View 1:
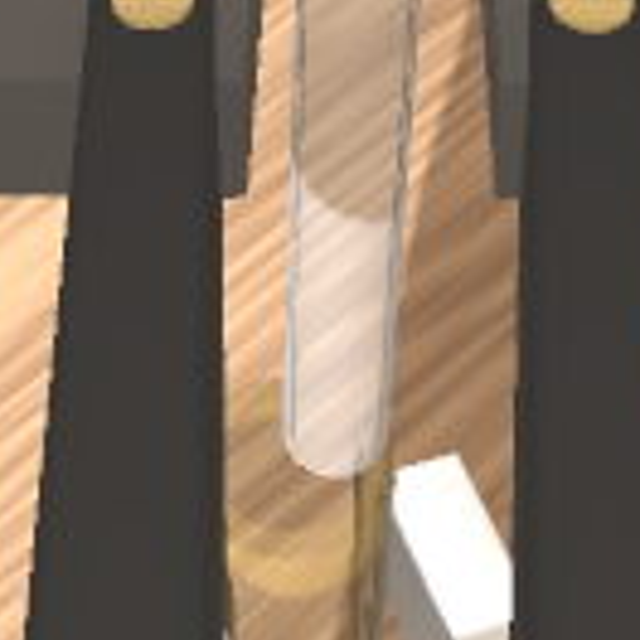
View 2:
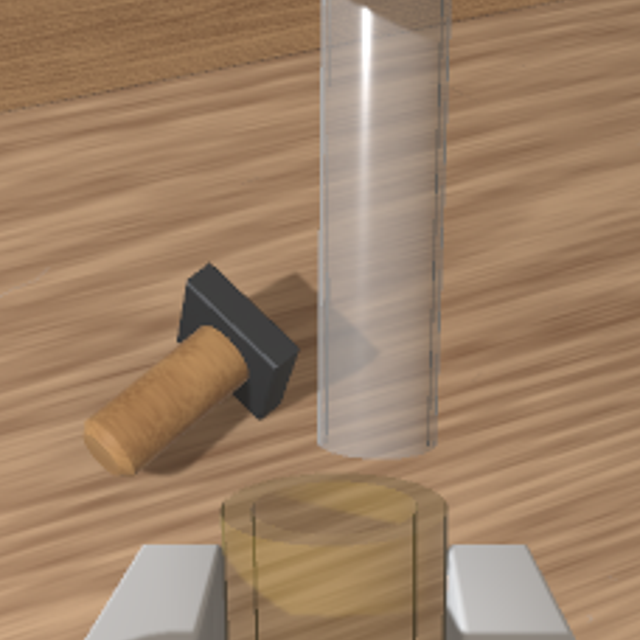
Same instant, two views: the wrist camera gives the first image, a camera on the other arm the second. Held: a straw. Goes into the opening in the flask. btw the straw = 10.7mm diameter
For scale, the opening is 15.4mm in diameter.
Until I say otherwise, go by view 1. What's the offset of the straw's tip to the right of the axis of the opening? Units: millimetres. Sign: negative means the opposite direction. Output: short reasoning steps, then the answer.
Tip at (335,429), opening at (291,462)
Gap along the axis ≈ 6.9 mm
Pushed straight in, it lands at (334,471)
Its miss has a component of 43.1 px to the right
Scale that way ≈ 9.62 px/mm
Offset = 43.1 / 9.62 = 4.5 mm
So: 4.5

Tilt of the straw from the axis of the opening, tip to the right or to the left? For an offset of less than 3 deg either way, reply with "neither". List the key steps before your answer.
Tip at (335,429)
50 mm back along its center line: (354,66)
If it were straight, that would be at (342,70)
The difference has a component of 12.4 px to the right
At about 11.45 px/mm, that's 12.4 / 11.45 = 1.1 mm
Its rear end leans asin(1.1 / 50) = 1° that way, so its tip points to the left
So: neither

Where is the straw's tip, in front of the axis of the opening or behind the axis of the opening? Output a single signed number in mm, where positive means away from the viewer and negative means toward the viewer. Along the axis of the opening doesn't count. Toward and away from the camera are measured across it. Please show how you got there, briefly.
View 1: tip at (335,429), opening at (291,462)
View 2: tip at (376,442), opening at (334,506)
Let g be the gap along the axis, d the offset away from view 1's camera, and s the offset to the right in view 1
s ≈ 4.5 mm
In view 1 it looks 3.0 mm out along the axis: 0.56 g + 0.83 d - 0.02 s = 3.0
In view 2 it looks 5.7 mm out along the axis: 0.95 g + 0.3 d - 0.1 s = 5.7
Solving: g = 6.7 mm, d = -0.8 mm
So: -0.8

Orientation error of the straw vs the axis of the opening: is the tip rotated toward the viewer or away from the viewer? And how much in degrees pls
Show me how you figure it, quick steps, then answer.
Tip at (335,429)
50 mm back along its center line: (354,66)
If it were straight, that would be at (342,70)
The difference has a component of 3.8 px away from the viewer
At about 8.23 px/mm, that's 3.8 / 8.23 = 0.5 mm
Its rear end leans asin(0.5 / 50) = 1° that way, so its tip points toward the viewer
So: toward, 1 deg
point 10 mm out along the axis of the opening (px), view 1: (291,401)
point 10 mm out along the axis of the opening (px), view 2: (332,402)
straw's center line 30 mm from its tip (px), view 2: (384,99)
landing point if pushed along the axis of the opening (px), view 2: (377,514)
